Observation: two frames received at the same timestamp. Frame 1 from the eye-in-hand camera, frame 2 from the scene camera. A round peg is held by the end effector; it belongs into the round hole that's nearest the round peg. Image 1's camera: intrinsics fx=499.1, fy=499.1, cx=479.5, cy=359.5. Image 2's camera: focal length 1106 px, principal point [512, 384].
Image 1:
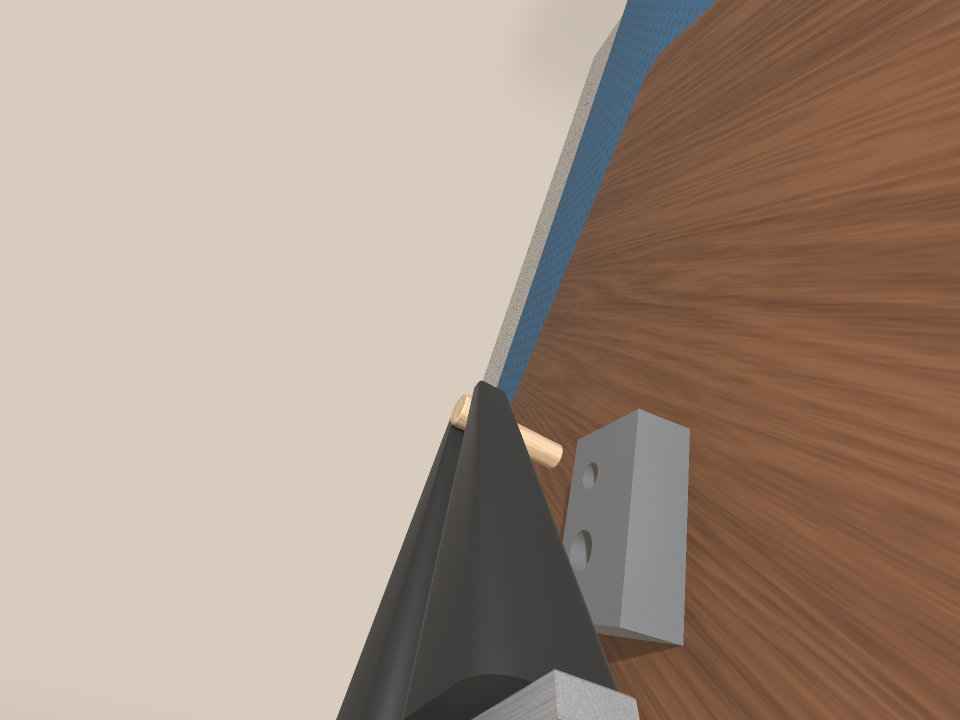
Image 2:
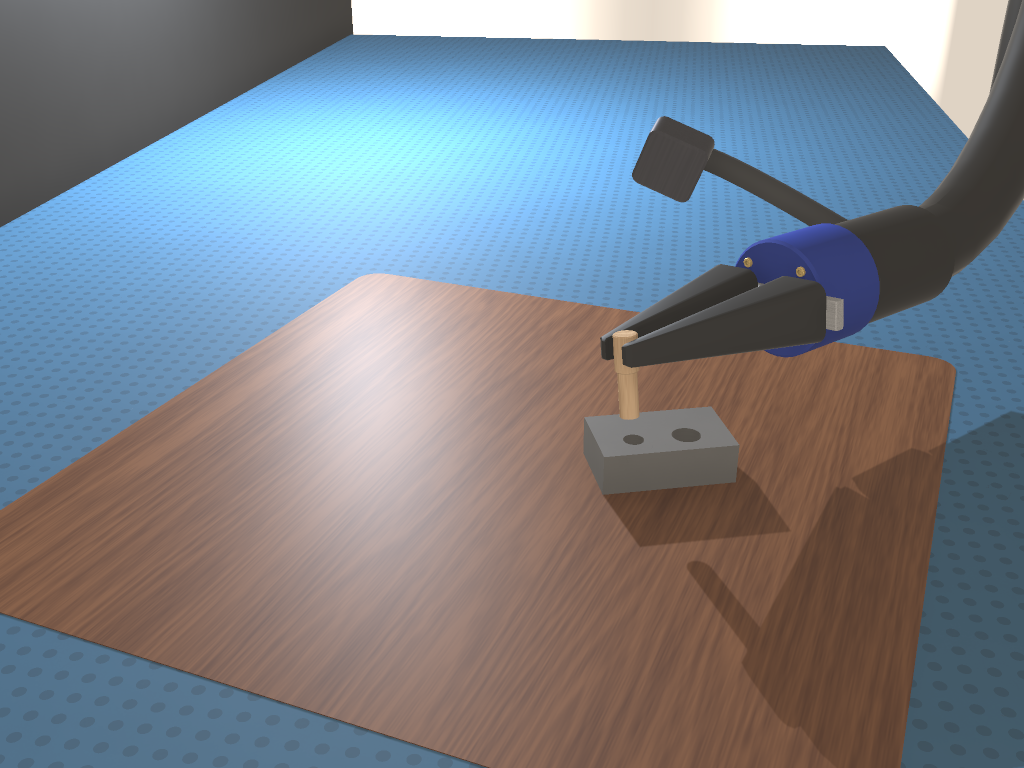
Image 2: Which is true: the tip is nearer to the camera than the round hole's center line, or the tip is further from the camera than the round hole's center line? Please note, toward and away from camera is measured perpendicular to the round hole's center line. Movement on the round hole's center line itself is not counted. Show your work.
Image 2: tip at [629, 416], round hole at [633, 439]
Image 1: tip at [554, 456], round hole at [590, 475]
Let g be the gap along the axis, d the offset away from image 2's camera, and s the offset to the right in image 2
s ≈ -2.5 mm
In image 2 it looks 11.0 mm out along the axis: 0.88 g + 0.48 d = 11.0
In image 1 it looks 13.8 mm out along the axis: 0.89 g - 0.45 d - 0.03 s = 13.8
Solving: g = 14.0 mm, d = -2.8 mm
So: nearer
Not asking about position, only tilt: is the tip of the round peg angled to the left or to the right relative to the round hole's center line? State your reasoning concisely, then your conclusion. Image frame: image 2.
Tip at [629, 416]
30 mm back along its center line: [626, 355]
If it were straight, that would be at [632, 358]
The difference has a component of 6.3 px to the left
At about 2.19 px/mm, that's 6.3 / 2.19 = 2.9 mm
Its rear end leans asin(2.9 / 30) = 6° that way, so its tip points to the right
So: right
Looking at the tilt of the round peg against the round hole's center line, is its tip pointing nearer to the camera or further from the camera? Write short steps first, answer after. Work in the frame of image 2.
If it were straight, the round peg would be seen about 62° from end-on
It's seen about 68° from end-on
Its rear end leans 68 - 62 = 6° further from the camera, so its tip points nearer to the camera
So: nearer
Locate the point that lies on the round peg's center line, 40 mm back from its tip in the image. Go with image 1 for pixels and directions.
[459, 409]
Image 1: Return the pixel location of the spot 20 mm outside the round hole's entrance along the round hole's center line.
[540, 458]
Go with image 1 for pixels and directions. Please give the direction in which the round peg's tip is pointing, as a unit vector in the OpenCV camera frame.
[0.85, 0.45, 0.27]
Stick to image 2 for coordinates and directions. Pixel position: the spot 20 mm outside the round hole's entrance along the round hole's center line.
[635, 402]
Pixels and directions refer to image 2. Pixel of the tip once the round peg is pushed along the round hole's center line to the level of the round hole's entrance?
[628, 442]
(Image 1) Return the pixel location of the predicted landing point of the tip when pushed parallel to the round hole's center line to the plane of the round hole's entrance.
[588, 468]
